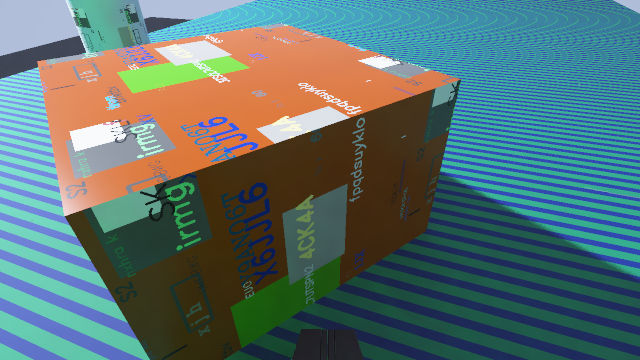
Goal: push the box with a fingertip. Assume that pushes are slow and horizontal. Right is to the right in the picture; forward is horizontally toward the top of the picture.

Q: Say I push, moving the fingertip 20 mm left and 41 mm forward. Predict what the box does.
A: It slides along with almost no turn.

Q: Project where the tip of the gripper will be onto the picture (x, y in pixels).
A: (285, 261)
